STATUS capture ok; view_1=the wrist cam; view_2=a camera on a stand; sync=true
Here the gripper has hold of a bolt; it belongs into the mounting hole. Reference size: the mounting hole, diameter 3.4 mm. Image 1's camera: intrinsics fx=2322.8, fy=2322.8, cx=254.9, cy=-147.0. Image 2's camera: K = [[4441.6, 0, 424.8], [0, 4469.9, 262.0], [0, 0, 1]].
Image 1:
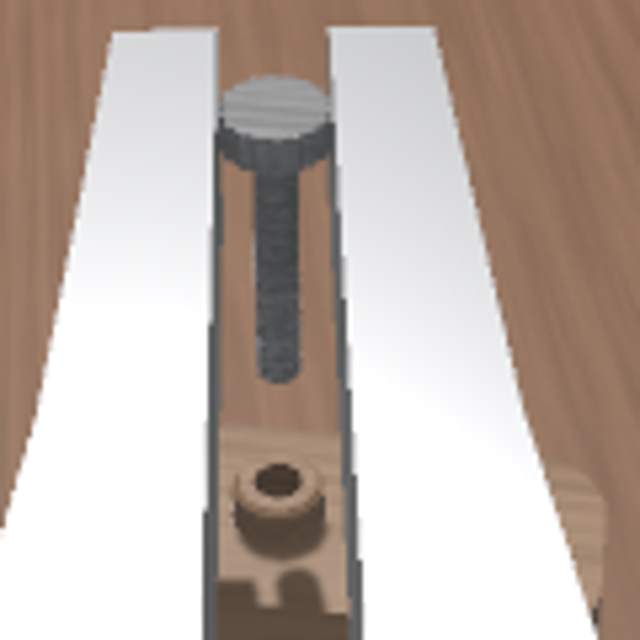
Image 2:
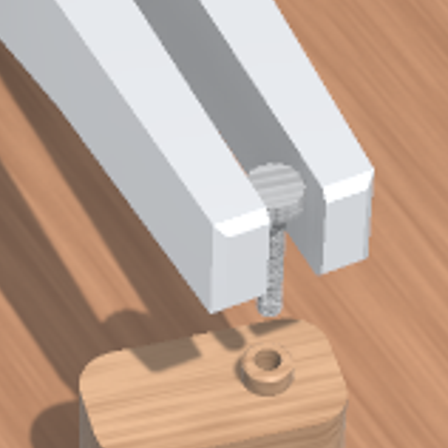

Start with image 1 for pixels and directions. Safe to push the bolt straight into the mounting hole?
Yes. It's lined up and straight, so slide it straight in.
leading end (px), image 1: (278, 371)
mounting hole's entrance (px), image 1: (278, 480)
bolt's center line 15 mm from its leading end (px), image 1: (275, 185)
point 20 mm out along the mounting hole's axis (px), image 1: (274, 242)
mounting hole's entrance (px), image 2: (267, 359)
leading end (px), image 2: (269, 308)
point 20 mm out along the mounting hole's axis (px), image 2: (273, 247)
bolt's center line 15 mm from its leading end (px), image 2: (272, 221)
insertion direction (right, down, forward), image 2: [-0.06, 0.67, 0.74]
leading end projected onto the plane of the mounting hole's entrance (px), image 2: (266, 360)
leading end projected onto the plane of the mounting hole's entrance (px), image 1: (280, 480)
